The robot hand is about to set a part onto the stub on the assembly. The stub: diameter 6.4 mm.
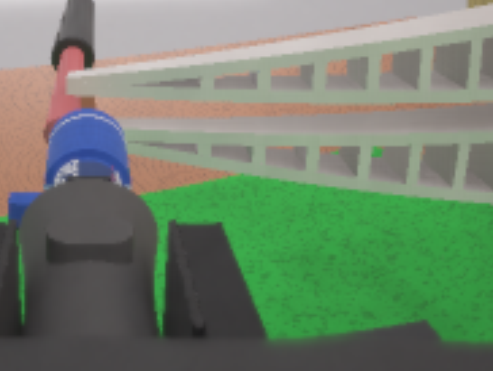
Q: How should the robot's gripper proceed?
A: Tilt the part's rear end 4° toward the camera, pivoting on its leading end. Shift the part 4.6 mm left. Then guide it straight on.

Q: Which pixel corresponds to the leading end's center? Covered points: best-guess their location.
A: [87, 142]

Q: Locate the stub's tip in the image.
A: [61, 134]

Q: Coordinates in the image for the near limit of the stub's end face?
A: [62, 118]

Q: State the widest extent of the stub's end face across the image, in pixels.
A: 36 px

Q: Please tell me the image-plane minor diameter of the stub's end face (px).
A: 33 px

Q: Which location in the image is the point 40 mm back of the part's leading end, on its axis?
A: [89, 278]

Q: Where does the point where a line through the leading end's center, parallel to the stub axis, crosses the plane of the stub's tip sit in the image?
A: [87, 136]

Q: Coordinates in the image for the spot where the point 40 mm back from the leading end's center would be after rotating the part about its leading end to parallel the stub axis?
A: [83, 259]
